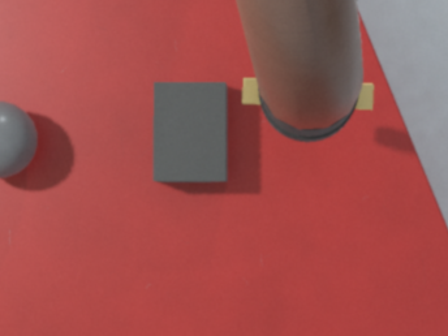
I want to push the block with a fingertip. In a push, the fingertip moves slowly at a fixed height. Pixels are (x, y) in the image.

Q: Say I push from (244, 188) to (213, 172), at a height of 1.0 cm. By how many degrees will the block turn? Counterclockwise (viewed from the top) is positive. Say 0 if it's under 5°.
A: -16
